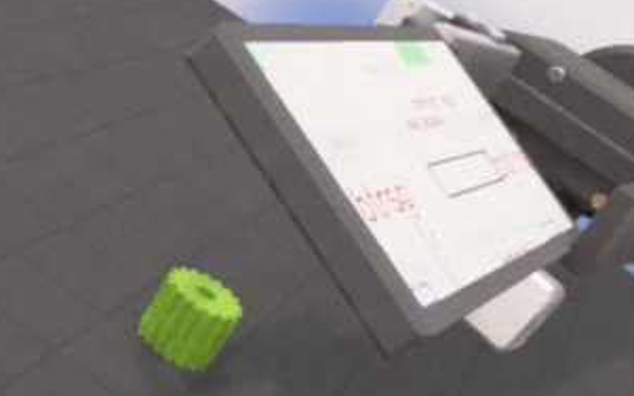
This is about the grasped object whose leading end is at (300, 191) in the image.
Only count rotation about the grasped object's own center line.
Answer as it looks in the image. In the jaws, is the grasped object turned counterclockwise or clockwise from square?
Clockwise
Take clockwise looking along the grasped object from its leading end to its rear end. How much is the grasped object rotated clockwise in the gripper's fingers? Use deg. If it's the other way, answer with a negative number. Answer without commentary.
20
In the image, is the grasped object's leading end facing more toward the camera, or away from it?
Toward
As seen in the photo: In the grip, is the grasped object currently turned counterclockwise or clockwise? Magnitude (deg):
Clockwise, 20°
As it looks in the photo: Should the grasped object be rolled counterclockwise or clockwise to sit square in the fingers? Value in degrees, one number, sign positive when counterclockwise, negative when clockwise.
20
